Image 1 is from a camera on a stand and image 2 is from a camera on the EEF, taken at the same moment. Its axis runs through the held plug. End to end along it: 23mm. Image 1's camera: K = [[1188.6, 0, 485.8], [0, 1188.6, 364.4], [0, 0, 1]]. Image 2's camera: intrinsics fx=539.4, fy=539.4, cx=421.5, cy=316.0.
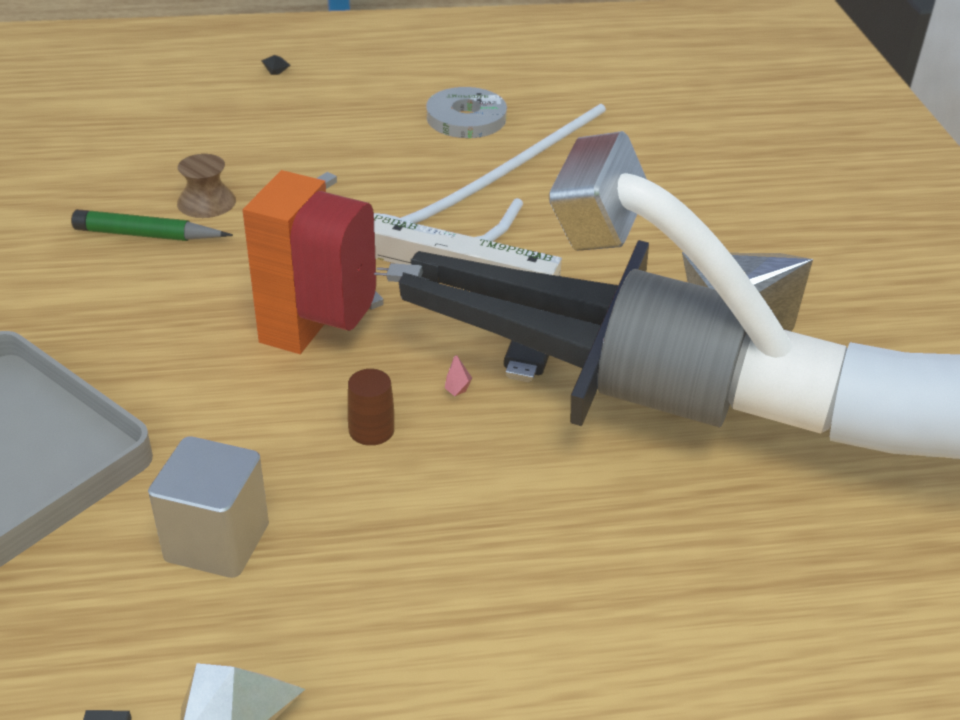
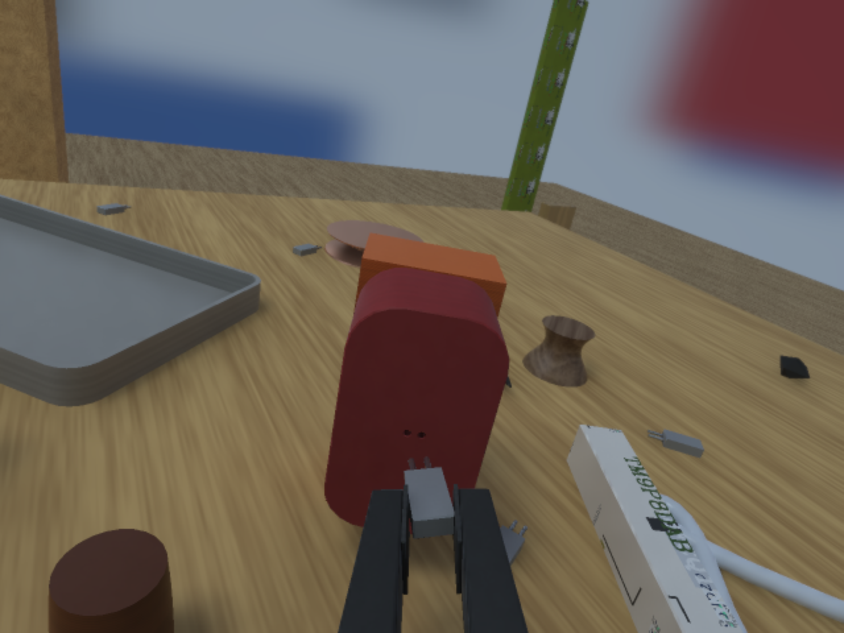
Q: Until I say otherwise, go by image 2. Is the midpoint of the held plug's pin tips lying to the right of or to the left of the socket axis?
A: Right
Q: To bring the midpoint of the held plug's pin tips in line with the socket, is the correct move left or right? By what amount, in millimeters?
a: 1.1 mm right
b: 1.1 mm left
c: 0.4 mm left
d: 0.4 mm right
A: b
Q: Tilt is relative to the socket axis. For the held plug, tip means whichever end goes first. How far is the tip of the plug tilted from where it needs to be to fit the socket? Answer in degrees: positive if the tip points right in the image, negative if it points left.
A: -7°
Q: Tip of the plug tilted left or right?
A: Left
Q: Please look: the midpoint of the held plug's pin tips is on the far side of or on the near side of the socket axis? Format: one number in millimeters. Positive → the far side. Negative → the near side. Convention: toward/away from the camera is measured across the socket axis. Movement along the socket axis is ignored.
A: 1.0
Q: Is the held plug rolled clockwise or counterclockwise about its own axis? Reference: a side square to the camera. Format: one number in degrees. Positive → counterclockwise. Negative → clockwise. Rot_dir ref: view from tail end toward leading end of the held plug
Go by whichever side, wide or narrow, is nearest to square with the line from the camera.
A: -10
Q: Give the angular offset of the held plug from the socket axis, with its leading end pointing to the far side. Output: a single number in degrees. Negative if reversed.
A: 6
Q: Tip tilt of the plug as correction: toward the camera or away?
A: As correction, the tip should be tilted 6° toward the camera.
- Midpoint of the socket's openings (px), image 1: (360, 267)
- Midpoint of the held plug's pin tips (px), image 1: (376, 271)
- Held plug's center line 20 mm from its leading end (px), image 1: (414, 274)
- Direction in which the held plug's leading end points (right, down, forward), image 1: [-0.96, -0.09, 0.26]
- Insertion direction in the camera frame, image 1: [-0.93, -0.26, 0.25]
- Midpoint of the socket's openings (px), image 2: (414, 434)
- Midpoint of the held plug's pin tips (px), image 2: (418, 459)
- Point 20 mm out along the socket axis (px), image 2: (413, 493)
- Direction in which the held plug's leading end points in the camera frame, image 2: [-0.13, -0.30, 0.94]
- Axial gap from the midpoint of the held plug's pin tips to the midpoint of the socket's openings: 8.1 mm
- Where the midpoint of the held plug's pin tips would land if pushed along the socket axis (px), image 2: (418, 437)
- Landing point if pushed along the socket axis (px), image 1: (361, 267)
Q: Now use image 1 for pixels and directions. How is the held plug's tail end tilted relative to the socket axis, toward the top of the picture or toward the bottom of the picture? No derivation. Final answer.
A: Up
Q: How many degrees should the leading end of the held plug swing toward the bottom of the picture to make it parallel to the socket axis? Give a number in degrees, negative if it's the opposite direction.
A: -10
